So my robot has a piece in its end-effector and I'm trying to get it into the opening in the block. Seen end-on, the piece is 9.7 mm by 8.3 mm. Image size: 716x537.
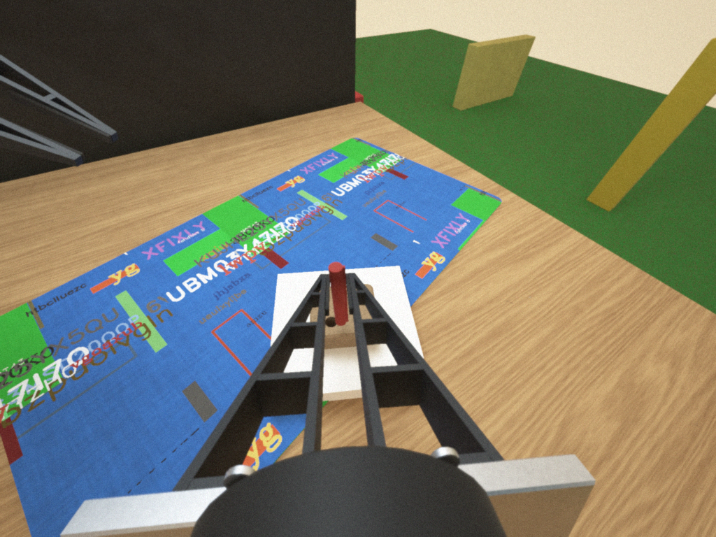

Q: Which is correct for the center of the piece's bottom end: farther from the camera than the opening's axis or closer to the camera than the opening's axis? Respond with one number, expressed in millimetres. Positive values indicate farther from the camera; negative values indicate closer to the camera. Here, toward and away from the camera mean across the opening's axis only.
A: -6.5
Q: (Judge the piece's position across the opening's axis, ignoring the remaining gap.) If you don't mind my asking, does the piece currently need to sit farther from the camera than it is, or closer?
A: farther
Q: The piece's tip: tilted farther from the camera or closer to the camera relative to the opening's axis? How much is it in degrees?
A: 0°
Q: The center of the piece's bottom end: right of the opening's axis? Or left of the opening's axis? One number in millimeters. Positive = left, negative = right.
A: -7.4
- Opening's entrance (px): [331, 321]
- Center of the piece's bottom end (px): [341, 321]
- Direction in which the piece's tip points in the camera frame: [0.00, 0.64, 0.76]
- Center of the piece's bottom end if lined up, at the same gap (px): [330, 314]
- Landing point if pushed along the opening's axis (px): [341, 328]
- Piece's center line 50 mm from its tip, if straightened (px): [338, 279]
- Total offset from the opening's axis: 9.8 mm
